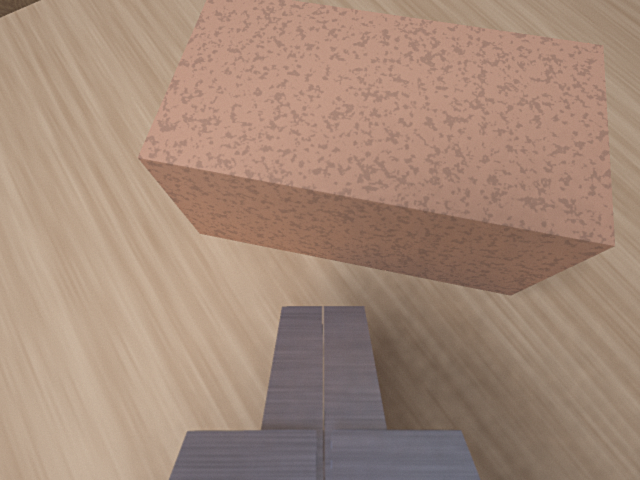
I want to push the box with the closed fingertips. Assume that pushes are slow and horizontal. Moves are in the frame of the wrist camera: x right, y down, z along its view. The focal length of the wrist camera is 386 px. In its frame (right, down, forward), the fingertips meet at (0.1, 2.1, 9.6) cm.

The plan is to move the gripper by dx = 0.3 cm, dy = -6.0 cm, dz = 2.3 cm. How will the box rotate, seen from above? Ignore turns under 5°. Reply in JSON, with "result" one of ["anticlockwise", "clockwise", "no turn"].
{"result": "clockwise"}

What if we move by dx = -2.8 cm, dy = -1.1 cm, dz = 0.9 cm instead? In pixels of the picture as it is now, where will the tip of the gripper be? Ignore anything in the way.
(221, 278)

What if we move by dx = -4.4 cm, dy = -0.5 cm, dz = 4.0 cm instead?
(196, 287)

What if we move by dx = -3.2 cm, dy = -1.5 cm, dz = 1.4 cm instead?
(212, 262)

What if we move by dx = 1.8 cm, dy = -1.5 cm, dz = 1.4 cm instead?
(386, 262)

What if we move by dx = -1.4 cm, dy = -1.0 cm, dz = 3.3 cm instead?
(279, 274)

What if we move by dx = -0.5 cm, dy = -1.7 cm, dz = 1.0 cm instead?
(304, 254)

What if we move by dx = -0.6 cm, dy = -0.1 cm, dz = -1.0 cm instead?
(295, 332)
